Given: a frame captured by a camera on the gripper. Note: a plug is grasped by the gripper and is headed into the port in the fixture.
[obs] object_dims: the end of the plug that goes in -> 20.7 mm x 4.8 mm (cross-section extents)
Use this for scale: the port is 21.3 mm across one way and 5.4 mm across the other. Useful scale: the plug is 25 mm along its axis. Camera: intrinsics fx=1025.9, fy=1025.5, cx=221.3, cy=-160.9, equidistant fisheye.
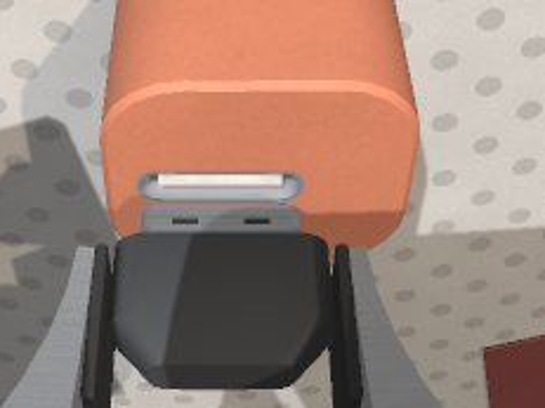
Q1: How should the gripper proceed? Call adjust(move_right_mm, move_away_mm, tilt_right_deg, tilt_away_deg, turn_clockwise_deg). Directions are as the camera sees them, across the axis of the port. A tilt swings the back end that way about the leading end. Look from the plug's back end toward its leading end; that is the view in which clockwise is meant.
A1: adjust(-0.2, 0.0, 0, 0, 0)
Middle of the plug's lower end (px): (221, 214)
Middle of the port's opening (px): (220, 186)
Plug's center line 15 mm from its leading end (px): (221, 308)
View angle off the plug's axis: 52°
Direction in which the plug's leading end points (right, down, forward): [0.00, -0.51, 0.86]
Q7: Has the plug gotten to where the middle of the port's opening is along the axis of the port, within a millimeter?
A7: No
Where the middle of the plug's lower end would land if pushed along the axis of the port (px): (221, 186)
